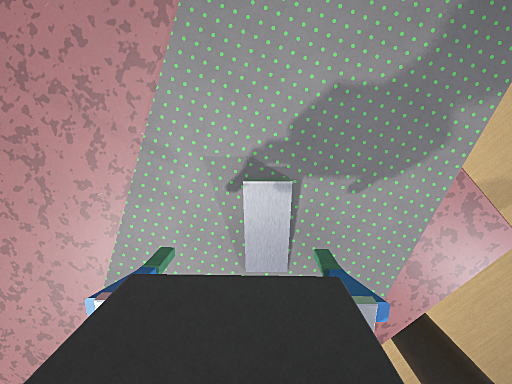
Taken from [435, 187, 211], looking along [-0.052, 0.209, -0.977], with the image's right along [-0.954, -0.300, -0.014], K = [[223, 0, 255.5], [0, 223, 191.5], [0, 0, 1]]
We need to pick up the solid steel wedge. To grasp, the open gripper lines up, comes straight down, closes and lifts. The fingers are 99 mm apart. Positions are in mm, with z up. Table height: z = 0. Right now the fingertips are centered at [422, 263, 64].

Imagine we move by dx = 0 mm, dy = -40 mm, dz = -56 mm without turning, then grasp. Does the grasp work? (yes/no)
yes

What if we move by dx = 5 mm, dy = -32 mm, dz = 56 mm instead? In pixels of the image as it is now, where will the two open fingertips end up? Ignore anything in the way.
[134, 245] and [361, 247]

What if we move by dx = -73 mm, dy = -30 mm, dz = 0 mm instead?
[285, 243] and [426, 245]

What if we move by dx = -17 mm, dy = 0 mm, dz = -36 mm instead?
[208, 237] and [321, 238]

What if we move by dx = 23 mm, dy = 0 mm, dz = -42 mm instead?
[167, 222] and [278, 223]
